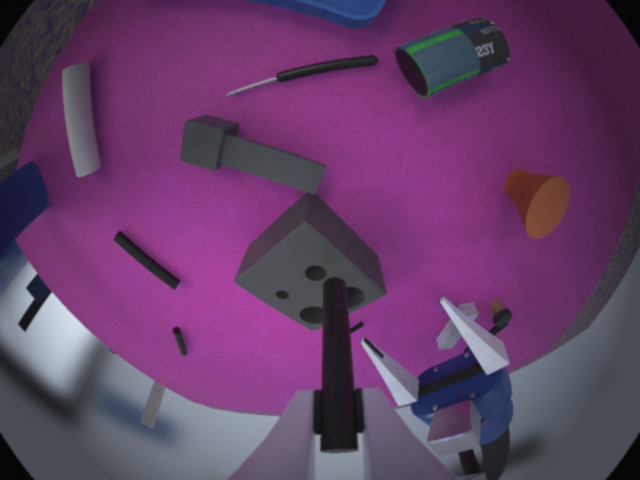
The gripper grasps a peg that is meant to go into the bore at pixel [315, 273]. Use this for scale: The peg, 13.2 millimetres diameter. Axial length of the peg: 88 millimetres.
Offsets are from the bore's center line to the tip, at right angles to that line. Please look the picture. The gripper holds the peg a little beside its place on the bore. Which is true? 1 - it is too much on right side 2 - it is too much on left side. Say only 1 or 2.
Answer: 1
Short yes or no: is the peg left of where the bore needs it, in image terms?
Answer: No
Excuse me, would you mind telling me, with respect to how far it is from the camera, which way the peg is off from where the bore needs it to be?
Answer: Too near the camera
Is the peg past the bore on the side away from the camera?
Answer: No
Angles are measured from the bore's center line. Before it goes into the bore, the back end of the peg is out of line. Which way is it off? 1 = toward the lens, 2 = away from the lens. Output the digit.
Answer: 1
